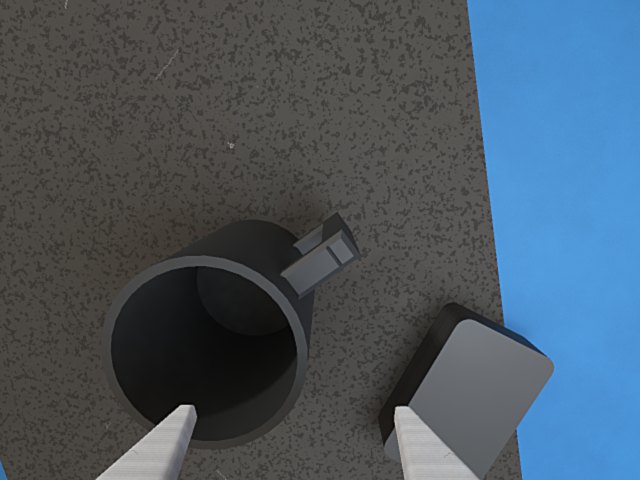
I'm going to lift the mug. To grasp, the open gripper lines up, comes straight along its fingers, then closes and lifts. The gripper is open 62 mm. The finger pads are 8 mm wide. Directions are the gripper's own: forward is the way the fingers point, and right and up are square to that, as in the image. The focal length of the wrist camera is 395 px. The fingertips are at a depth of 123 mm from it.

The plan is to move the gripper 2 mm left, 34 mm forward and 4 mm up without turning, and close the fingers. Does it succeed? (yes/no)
yes

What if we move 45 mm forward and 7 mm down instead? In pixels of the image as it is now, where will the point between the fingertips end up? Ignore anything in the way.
(303, 327)

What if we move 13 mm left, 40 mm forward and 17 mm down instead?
(272, 354)

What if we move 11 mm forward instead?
(297, 384)

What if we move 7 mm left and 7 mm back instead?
(270, 431)

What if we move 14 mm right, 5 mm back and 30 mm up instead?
(341, 355)

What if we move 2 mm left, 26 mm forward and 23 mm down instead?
(296, 393)

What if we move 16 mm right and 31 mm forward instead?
(342, 341)
